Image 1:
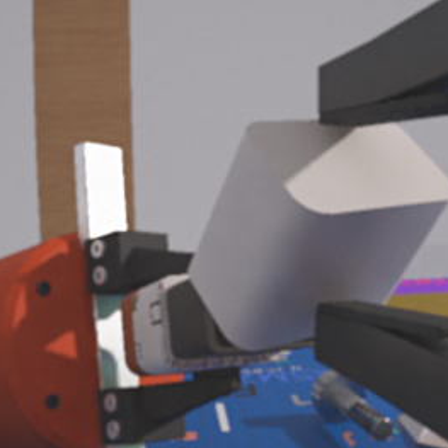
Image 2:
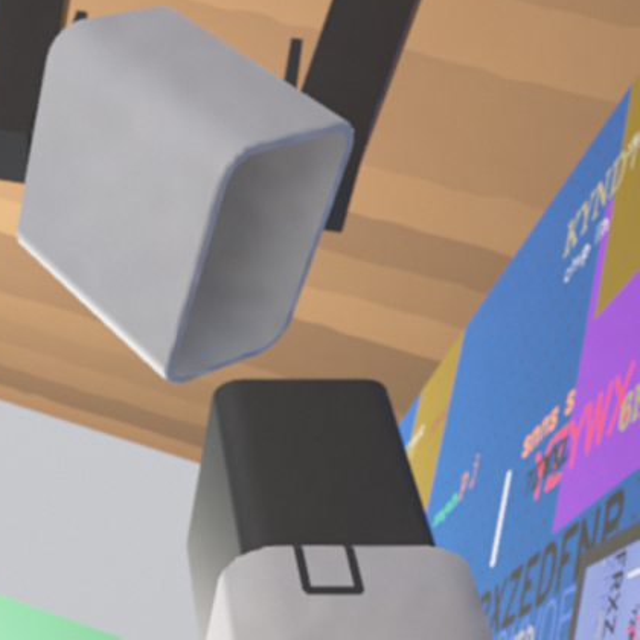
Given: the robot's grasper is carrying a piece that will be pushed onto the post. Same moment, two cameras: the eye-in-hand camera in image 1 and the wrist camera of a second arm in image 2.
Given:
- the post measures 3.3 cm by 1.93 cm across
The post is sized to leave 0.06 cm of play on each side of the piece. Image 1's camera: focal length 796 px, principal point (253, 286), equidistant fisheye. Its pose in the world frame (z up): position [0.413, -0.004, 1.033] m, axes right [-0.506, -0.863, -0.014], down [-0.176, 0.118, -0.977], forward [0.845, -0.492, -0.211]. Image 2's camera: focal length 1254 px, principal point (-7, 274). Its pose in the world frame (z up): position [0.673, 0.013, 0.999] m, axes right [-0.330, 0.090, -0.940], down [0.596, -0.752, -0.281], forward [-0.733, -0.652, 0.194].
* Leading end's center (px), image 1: (285, 292)
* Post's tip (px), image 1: (269, 307)
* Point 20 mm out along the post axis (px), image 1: (313, 295)
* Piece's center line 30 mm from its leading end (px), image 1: (346, 177)
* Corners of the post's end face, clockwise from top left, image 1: (200, 268), (324, 265), (333, 343), (208, 353)
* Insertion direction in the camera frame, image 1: [-0.45, 0.16, 0.88]
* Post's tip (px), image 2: (280, 474)
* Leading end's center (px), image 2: (258, 258)
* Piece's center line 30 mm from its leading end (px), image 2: (113, 144)
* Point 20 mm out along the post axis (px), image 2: (254, 352)
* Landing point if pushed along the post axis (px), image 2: (295, 416)
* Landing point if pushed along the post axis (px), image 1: (229, 310)
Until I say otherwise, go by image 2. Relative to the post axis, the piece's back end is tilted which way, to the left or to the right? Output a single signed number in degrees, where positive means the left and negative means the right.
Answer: 32.4
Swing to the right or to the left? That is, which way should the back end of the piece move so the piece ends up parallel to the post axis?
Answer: Right
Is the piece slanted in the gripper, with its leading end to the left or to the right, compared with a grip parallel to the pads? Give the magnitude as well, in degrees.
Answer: Right, 47.7°
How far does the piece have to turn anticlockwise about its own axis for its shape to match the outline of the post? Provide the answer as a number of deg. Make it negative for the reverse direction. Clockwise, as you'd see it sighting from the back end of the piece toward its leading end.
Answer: -9.7
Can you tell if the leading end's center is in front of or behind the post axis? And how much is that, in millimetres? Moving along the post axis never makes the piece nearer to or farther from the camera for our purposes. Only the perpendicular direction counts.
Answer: In front, 10.0 mm
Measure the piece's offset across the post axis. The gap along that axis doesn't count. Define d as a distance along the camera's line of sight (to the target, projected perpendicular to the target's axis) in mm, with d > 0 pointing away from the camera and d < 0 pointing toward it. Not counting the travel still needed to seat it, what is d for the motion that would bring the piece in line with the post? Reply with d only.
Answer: 10.0
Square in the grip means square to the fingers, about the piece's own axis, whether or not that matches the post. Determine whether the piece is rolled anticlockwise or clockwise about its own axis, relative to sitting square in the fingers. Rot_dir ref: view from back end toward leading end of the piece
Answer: Anticlockwise
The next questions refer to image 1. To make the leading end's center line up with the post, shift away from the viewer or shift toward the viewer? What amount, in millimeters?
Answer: Away, 10.2 mm
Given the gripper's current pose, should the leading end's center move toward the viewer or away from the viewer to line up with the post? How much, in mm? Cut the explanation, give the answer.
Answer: Away, 10.2 mm
